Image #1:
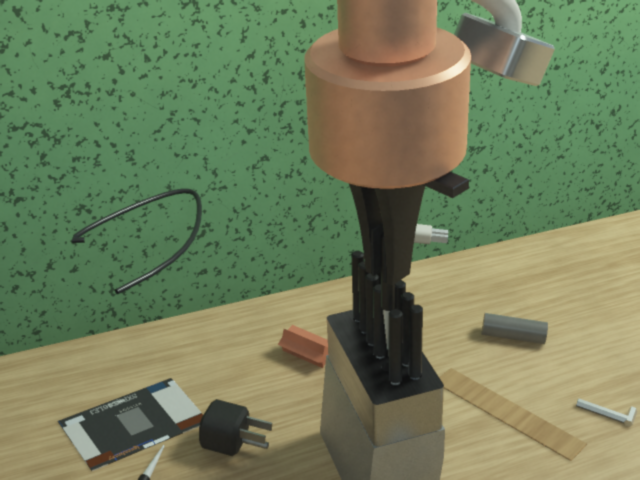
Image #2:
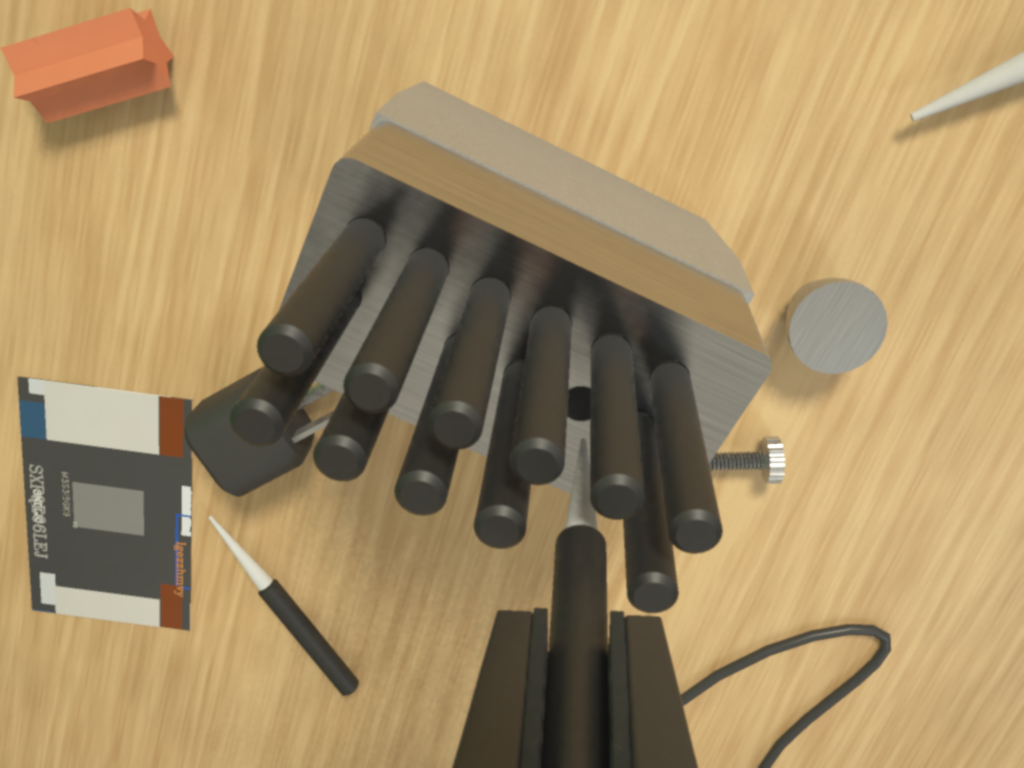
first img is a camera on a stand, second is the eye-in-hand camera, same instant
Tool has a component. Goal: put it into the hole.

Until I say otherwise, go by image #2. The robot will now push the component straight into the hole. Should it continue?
Yes. It's lined up and straight, so slide it straight in.
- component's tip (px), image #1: [388, 349]
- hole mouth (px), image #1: [387, 366]
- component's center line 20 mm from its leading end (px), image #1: [388, 321]
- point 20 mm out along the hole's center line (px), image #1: [387, 340]
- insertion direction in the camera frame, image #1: [0.04, 0.84, 0.55]
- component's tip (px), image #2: [583, 440]
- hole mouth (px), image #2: [580, 403]
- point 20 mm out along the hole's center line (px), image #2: [579, 458]
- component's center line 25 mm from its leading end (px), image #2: [581, 523]
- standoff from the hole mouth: 13.9 mm
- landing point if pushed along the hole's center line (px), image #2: [584, 404]
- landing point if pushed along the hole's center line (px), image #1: [388, 367]
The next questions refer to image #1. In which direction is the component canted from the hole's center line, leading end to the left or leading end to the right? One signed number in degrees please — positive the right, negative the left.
0.2
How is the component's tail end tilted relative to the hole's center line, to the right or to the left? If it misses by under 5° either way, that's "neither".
neither
